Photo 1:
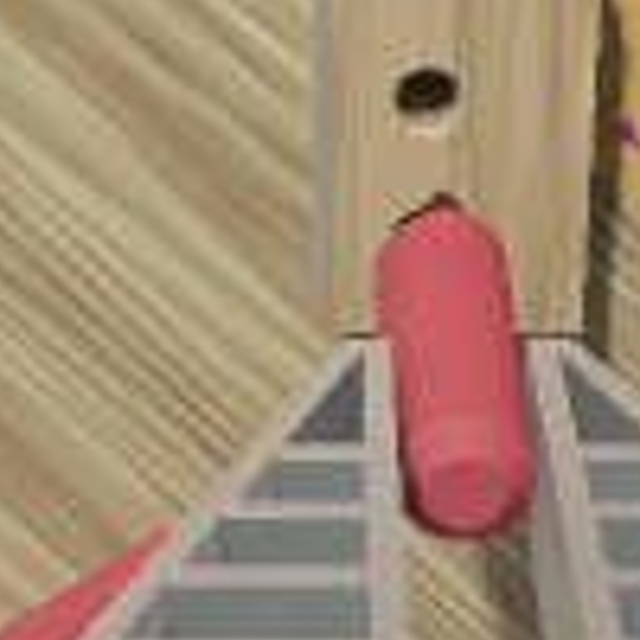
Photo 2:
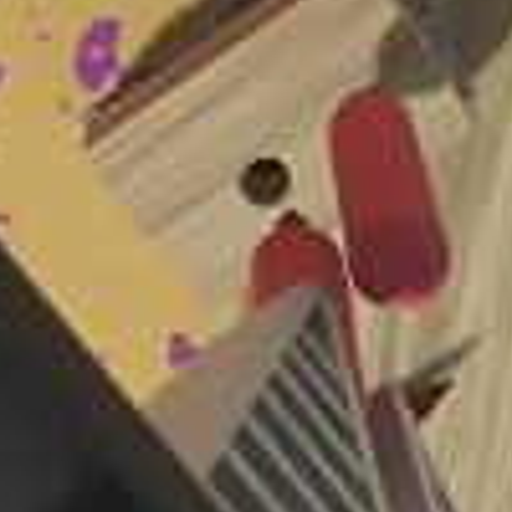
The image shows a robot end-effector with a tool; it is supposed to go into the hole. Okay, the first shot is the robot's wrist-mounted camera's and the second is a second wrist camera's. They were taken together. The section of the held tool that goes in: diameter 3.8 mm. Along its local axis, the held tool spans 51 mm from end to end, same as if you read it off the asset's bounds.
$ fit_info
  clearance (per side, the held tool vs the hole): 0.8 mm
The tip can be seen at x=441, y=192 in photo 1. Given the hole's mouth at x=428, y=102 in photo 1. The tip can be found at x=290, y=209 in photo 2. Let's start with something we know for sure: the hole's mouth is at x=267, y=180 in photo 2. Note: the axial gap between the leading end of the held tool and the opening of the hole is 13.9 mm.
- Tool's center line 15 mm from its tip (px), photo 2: x=296, y=269

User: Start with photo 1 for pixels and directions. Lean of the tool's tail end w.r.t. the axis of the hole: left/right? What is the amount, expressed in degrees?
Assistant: 0°
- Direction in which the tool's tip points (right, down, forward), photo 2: [-0.01, -0.49, 0.87]
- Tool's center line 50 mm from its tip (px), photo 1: x=465, y=486

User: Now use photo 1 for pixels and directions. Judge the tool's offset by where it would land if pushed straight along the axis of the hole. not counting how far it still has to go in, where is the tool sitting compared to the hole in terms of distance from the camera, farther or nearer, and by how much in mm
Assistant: farther, 2.8 mm

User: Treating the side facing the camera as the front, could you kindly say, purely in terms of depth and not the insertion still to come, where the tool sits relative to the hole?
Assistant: Behind it
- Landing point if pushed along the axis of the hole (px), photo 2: x=285, y=161
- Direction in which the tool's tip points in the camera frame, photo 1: [0.01, -0.48, 0.88]

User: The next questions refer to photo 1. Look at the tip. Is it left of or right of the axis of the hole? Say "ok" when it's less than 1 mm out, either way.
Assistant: ok
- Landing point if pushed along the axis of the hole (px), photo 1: x=435, y=133
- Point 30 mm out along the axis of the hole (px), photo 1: x=440, y=236
